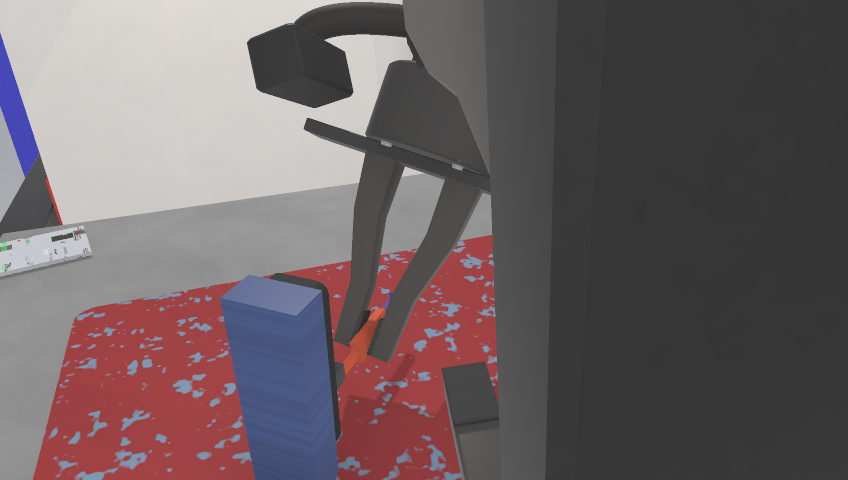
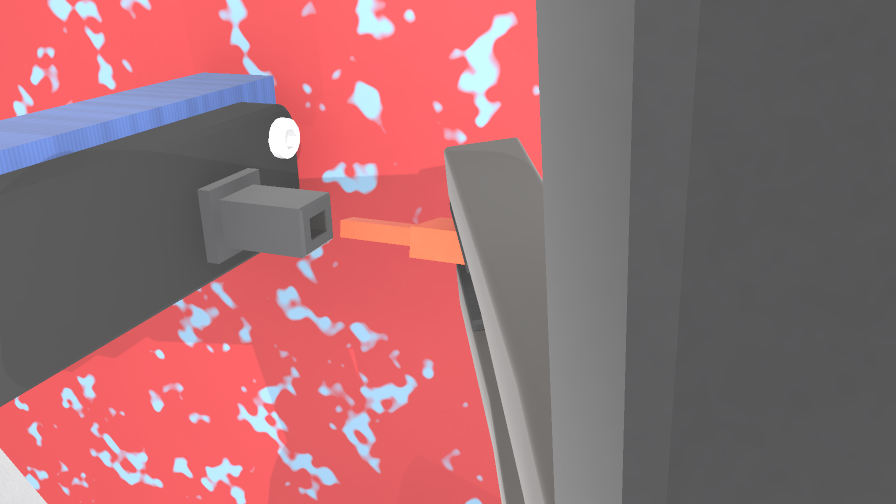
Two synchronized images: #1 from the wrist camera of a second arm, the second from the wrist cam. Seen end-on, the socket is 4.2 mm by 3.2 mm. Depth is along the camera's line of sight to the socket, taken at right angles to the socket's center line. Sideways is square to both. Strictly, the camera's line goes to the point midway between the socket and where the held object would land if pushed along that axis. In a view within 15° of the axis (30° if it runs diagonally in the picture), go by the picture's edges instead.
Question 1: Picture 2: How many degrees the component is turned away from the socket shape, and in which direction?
11° clockwise
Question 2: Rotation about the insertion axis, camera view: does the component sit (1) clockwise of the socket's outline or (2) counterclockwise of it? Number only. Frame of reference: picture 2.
1
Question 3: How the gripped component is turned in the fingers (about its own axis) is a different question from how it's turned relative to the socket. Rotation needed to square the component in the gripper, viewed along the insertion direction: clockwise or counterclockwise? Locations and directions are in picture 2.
Counterclockwise
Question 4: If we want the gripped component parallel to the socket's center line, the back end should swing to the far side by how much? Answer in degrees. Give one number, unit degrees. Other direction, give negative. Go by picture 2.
0
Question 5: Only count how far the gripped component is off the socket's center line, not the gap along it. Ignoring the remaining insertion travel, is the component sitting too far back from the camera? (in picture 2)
Yes.
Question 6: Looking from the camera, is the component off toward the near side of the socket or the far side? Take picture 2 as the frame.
Far side
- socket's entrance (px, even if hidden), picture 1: (337, 369)
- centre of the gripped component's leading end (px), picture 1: (342, 371)
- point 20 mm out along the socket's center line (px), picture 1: (357, 342)
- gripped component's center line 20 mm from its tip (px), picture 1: (362, 344)
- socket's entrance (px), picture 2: (318, 224)
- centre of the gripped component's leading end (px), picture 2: (346, 226)
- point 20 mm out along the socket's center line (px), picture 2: (440, 239)
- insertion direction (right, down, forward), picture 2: [-0.93, -0.12, 0.36]
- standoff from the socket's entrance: 3 mm
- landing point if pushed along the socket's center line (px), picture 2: (329, 224)
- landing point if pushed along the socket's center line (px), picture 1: (339, 375)
